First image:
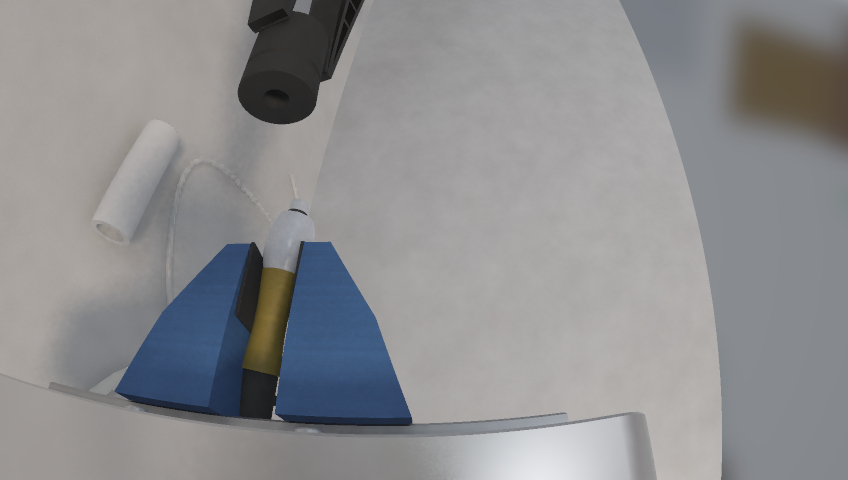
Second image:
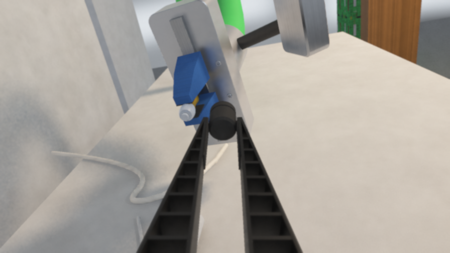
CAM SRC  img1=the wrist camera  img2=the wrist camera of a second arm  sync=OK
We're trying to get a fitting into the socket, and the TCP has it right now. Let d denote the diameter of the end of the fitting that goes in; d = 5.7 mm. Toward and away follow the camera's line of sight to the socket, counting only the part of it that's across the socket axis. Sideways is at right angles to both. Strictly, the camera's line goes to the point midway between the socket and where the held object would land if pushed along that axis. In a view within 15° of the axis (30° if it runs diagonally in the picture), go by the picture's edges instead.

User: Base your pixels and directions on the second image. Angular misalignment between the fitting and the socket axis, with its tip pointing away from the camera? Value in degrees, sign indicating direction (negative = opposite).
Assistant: -8

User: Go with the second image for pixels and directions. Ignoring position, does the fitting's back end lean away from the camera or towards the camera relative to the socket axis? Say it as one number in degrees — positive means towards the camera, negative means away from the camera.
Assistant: -8

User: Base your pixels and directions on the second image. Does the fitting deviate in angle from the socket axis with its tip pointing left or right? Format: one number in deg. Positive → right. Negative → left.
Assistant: -3

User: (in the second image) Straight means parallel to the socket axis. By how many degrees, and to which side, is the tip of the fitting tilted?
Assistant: 3° to the left

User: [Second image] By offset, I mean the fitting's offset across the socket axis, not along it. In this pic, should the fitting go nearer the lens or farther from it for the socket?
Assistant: Nearer

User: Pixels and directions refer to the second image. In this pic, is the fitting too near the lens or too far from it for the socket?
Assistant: Too far

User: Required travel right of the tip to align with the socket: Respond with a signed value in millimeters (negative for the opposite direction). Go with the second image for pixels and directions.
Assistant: 28

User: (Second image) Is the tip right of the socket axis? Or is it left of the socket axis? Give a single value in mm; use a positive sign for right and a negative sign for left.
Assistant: -28
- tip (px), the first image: [300, 203]
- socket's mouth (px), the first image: [276, 99]
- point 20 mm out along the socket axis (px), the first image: [259, 171]
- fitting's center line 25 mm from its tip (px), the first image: [278, 289]
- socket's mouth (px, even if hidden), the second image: [222, 112]
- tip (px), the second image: [184, 117]
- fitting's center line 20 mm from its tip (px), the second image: [188, 108]
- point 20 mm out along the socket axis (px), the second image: [223, 99]
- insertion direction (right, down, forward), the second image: [0.00, 0.52, -0.85]
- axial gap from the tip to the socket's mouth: 10 mm
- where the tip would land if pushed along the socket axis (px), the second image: [182, 124]
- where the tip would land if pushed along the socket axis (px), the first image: [304, 174]
